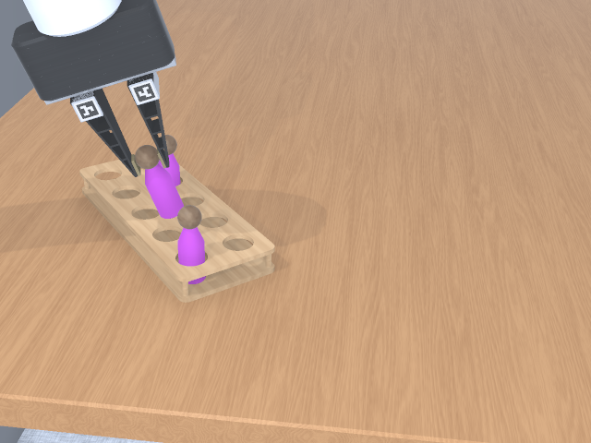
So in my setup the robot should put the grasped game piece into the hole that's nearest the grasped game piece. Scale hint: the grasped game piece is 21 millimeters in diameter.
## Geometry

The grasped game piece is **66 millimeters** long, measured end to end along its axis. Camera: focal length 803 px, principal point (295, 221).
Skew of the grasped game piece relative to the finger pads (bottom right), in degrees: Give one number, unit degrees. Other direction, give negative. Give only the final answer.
0
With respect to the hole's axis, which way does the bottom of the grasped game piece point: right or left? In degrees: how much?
right, 17°
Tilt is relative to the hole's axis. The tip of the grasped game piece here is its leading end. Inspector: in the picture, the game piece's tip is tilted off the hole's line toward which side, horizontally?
Right
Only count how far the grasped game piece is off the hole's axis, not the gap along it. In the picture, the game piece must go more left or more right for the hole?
More left
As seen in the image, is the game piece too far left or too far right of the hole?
Too far right
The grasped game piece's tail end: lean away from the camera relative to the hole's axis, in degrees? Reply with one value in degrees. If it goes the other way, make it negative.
-9
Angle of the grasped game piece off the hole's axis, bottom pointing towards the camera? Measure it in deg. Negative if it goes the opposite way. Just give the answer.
-9
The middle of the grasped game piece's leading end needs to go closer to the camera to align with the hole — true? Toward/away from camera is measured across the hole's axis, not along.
no
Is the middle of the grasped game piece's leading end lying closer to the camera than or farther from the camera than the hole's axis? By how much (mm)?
closer, 5.1 mm
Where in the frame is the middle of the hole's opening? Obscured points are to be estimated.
(168, 233)
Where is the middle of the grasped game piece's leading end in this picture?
(171, 210)
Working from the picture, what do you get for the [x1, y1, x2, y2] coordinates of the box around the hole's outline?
[152, 225, 183, 241]
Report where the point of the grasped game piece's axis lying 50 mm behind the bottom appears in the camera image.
(150, 163)
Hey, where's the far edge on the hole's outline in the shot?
(167, 225)
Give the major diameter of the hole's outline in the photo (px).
31 px
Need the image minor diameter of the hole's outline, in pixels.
16 px
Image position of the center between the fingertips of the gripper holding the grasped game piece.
(152, 168)
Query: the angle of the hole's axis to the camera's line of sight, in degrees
59°
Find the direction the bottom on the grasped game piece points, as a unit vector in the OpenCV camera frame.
[0.24, 0.72, 0.65]
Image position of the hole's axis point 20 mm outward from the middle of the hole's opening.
(166, 212)
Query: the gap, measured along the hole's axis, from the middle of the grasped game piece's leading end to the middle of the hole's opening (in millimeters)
25.0 mm
